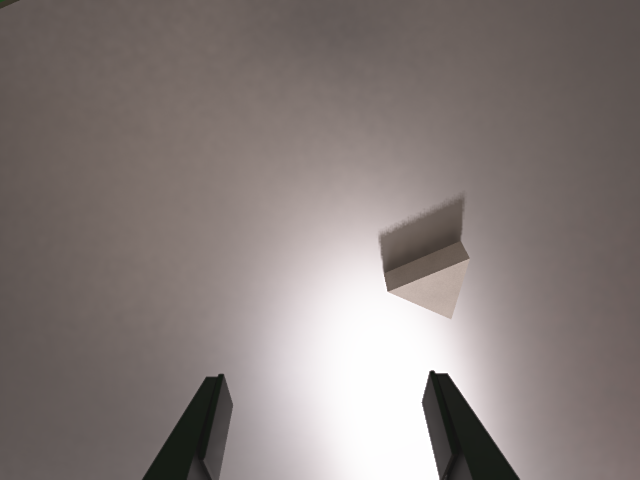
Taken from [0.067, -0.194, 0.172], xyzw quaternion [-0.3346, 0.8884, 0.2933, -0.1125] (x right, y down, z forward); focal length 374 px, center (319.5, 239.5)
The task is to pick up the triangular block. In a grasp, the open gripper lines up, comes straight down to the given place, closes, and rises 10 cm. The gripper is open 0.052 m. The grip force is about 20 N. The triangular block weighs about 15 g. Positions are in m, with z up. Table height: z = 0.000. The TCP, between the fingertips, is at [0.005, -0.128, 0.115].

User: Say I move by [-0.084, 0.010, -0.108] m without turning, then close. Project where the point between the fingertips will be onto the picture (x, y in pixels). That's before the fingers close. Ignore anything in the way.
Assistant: [416, 282]

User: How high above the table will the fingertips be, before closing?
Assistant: 0.007 m

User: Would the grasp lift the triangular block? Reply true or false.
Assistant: true

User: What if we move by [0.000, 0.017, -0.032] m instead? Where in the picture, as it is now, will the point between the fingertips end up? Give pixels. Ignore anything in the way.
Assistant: [292, 326]

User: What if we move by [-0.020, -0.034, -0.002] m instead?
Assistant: [476, 352]

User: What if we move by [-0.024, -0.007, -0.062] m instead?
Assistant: [378, 265]

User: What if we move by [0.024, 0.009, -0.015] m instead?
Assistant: [241, 322]

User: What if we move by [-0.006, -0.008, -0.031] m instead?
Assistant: [354, 296]

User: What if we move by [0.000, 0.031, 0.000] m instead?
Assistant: [257, 432]

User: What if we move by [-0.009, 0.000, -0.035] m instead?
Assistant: [344, 307]
